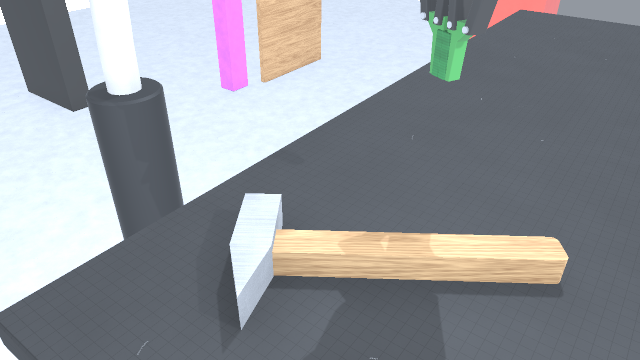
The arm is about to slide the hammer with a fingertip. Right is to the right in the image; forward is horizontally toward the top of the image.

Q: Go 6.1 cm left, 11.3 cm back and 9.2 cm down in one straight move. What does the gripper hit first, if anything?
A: Nothing
